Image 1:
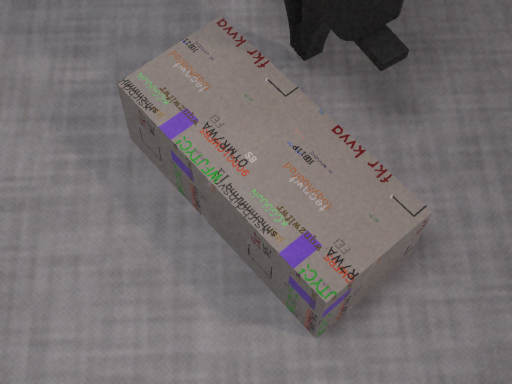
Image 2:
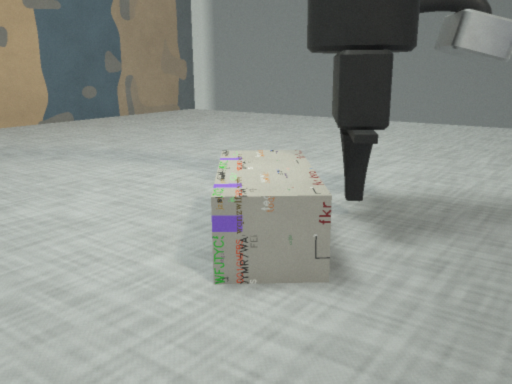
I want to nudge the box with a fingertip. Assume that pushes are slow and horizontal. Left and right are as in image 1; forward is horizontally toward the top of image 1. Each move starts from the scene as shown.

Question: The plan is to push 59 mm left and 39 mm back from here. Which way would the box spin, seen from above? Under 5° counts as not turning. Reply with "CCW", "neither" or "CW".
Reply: CCW

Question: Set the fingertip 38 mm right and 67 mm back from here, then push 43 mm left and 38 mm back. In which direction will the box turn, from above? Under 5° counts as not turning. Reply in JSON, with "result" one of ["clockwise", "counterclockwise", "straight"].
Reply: {"result": "clockwise"}

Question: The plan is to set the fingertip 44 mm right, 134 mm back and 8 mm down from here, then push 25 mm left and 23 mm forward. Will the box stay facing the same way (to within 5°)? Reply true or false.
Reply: true

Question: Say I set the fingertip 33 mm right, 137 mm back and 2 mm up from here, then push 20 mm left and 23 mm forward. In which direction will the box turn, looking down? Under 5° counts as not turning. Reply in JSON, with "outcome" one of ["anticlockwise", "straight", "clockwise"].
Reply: {"outcome": "straight"}

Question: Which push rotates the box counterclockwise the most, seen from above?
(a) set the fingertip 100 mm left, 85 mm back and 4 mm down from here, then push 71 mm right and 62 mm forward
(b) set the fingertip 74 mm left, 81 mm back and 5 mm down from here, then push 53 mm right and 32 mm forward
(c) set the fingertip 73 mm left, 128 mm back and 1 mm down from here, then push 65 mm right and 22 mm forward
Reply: (c)

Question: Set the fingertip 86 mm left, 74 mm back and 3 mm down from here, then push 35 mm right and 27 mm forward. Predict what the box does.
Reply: It slides, and turns clockwise by about 20° (seen from above).

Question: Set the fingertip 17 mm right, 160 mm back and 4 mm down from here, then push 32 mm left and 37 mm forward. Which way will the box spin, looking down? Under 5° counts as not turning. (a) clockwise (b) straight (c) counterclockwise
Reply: a

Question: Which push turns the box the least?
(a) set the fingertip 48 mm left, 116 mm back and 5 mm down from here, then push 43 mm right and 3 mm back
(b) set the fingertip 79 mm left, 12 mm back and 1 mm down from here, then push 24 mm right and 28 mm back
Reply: (b)
